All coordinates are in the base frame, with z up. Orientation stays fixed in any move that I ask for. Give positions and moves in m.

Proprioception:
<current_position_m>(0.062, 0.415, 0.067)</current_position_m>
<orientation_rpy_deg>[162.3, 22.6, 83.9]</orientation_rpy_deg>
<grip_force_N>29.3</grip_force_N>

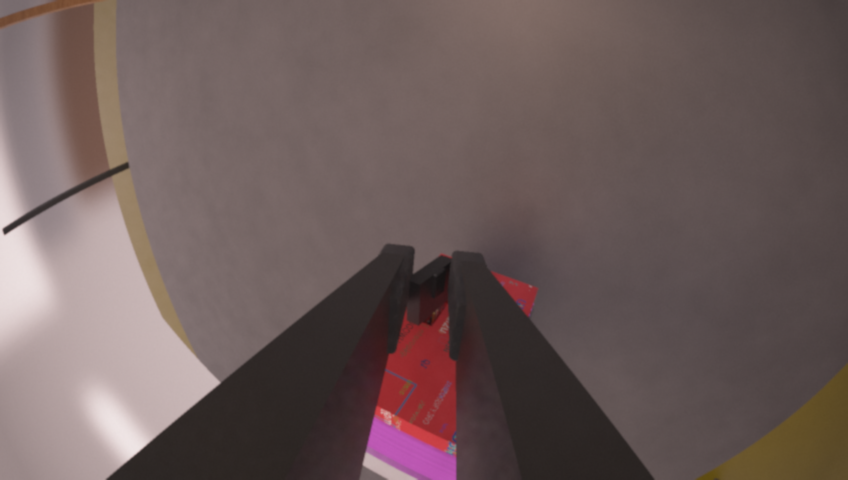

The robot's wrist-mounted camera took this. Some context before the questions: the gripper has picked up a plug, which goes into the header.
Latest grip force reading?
29.3 N
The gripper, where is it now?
(0.062, 0.415, 0.067)
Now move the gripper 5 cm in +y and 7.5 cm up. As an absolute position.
(0.062, 0.465, 0.142)
